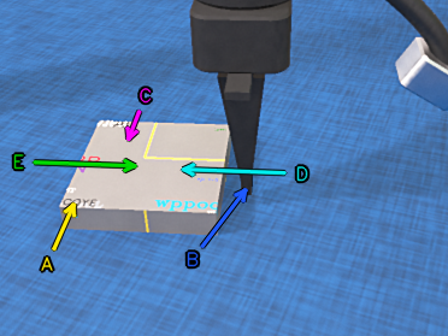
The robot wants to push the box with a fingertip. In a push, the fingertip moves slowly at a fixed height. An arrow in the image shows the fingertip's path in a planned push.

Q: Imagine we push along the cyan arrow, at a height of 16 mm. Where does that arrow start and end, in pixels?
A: From (284, 172) to (183, 169)

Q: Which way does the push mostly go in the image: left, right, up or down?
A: left

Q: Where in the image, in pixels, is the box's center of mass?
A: (153, 173)

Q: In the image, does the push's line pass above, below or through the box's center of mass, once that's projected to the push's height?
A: Through it

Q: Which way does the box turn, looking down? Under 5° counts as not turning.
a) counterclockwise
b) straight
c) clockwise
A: b
